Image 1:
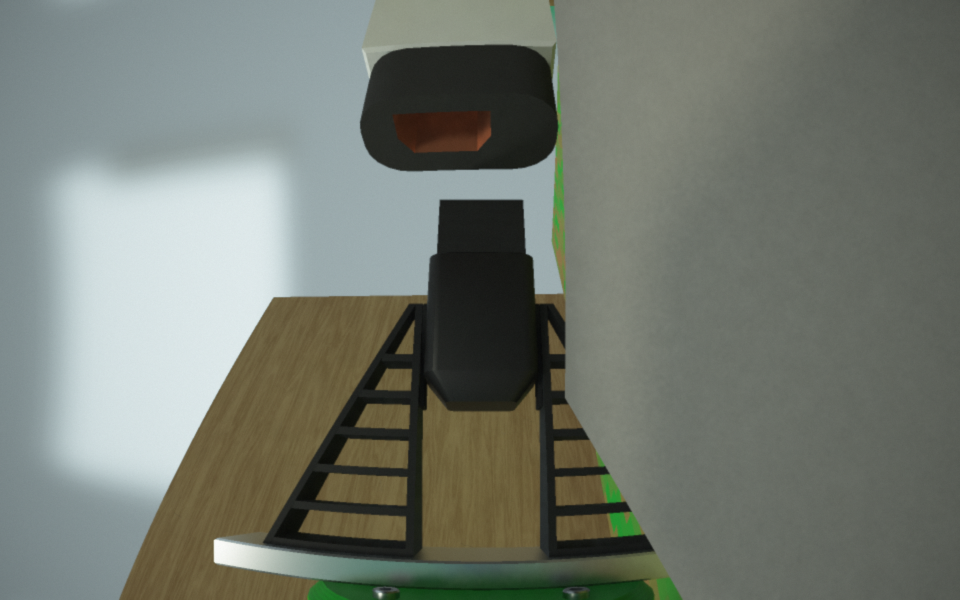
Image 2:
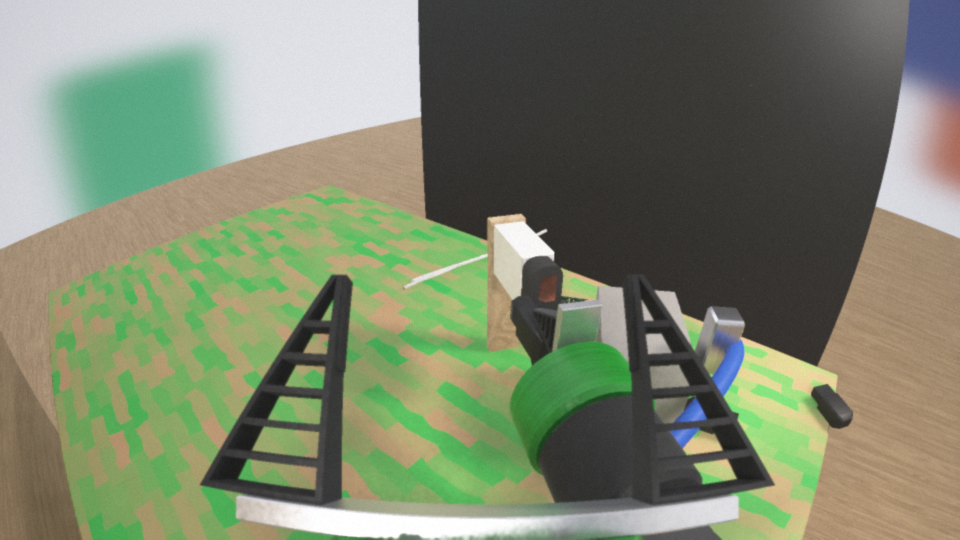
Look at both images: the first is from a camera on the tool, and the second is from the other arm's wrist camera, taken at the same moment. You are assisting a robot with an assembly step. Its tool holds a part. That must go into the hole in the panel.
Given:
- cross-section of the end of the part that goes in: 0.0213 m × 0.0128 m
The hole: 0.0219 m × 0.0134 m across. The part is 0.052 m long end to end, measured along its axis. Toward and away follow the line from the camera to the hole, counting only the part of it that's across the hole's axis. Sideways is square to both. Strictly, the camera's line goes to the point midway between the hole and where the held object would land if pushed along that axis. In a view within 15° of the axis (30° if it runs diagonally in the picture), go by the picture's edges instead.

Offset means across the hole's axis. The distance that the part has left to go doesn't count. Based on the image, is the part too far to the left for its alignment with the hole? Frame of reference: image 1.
No
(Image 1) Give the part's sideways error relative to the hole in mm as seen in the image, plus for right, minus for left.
+9.9 mm
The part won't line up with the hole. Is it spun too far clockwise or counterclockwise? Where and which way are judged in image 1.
It's spun 2° too far clockwise.
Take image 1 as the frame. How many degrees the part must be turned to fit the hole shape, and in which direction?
2° counterclockwise
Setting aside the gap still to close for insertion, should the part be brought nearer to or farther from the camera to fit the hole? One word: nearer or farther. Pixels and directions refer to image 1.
nearer
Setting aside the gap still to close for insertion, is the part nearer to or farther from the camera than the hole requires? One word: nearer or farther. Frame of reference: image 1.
farther
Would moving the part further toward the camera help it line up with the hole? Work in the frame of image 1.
Yes
